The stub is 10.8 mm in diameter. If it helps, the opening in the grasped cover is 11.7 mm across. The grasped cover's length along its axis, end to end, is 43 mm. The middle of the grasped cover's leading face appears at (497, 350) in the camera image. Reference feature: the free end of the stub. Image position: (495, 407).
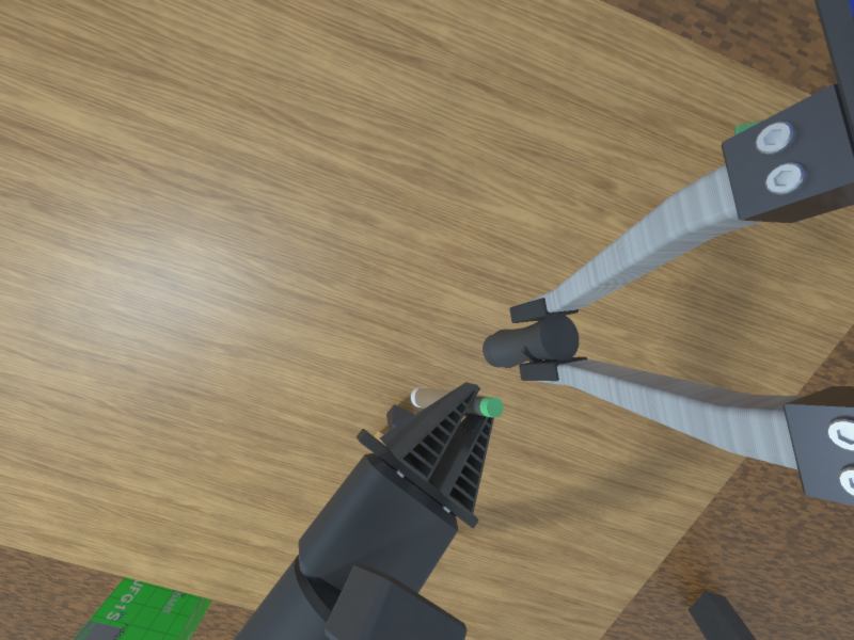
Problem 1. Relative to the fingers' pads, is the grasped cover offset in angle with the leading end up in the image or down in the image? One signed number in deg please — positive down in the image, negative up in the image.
3.2
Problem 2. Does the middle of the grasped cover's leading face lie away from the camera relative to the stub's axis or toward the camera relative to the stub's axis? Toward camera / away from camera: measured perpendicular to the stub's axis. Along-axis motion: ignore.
Toward
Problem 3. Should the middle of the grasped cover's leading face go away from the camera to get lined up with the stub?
Yes
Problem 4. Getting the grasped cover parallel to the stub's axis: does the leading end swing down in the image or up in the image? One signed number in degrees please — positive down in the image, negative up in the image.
-3.1
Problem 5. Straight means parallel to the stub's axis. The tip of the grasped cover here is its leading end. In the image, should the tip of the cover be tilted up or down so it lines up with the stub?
up
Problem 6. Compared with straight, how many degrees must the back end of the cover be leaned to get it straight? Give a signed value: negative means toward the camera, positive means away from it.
+4.1°
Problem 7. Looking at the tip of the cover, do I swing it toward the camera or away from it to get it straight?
Toward
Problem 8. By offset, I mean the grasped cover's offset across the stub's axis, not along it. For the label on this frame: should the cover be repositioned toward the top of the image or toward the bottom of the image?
Bottom
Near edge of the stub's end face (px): (486, 407)
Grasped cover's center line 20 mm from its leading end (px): (522, 345)
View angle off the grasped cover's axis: 33.0 deg
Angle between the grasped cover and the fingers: 3.7 deg
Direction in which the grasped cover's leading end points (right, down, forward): [-0.36, 0.20, 0.91]
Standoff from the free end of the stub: 20.6 mm
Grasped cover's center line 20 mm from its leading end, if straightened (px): (524, 347)
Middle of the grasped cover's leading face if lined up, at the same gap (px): (520, 411)
